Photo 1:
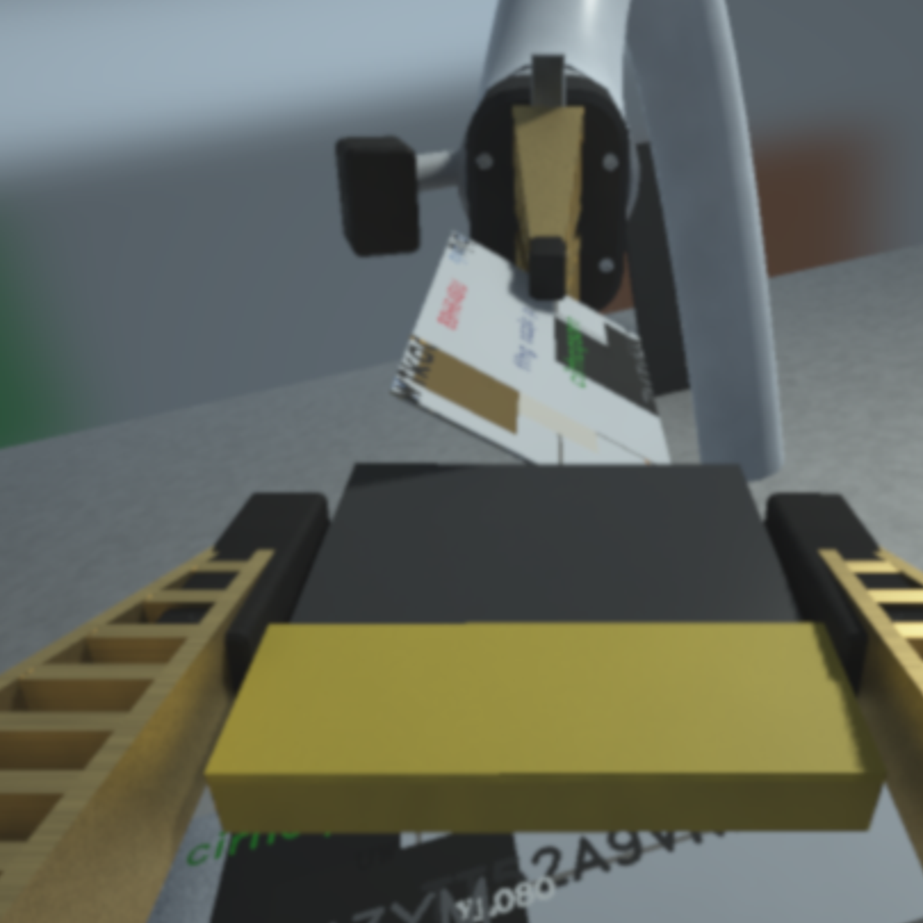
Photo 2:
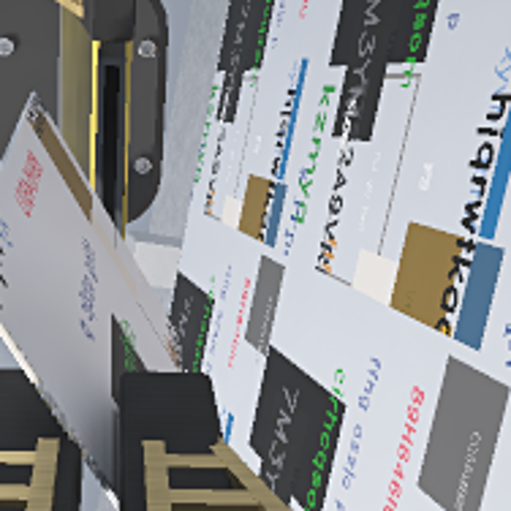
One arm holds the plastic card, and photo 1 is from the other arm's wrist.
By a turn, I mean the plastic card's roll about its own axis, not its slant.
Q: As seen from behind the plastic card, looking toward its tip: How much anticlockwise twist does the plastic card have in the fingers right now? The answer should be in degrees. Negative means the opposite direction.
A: +31
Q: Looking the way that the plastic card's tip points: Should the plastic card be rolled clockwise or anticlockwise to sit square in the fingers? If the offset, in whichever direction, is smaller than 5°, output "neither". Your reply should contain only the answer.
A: Clockwise
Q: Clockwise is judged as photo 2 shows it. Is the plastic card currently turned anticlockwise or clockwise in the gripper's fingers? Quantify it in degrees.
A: Anticlockwise, 31°
